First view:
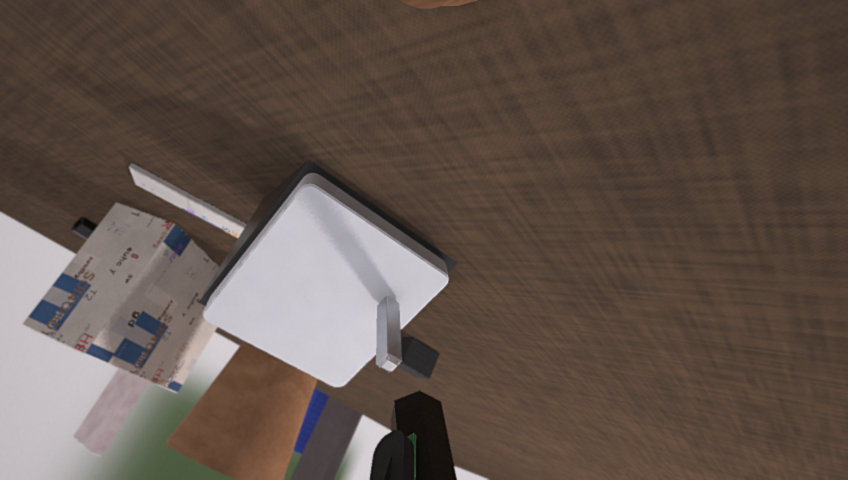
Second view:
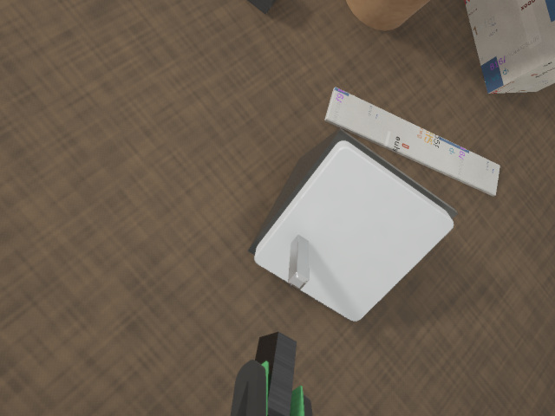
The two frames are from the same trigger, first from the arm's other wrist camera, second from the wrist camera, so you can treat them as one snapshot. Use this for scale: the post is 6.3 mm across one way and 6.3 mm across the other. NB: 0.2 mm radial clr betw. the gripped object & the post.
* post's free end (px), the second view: [298, 283]
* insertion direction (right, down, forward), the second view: [0.07, -0.43, 0.90]

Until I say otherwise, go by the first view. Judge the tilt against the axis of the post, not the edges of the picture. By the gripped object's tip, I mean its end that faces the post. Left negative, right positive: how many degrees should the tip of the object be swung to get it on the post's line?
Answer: 3°

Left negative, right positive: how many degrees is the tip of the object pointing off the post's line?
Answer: -3°

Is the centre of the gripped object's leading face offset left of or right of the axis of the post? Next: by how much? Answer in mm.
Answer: 7.5 mm right
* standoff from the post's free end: 26.1 mm
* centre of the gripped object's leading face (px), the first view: [415, 410]
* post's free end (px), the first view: [389, 365]
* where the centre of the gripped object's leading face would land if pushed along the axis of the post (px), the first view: [411, 346]
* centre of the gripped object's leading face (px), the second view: [277, 346]
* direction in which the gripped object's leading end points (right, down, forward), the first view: [-0.12, -0.46, 0.88]
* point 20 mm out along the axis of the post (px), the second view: [297, 316]
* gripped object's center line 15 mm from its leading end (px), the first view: [422, 454]

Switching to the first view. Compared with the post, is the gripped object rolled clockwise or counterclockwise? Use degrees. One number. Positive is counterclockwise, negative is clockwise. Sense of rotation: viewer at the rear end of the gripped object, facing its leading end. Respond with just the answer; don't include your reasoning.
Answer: 1
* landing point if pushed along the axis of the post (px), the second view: [281, 300]

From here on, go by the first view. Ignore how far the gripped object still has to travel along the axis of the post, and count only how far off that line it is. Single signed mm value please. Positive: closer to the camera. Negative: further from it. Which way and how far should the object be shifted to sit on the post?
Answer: -7.9
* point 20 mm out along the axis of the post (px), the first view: [389, 414]

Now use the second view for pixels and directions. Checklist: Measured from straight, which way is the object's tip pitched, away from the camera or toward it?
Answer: The tip is pitched 3° toward the camera.

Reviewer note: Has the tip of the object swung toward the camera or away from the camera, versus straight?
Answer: The tip has swung 3° toward the camera.
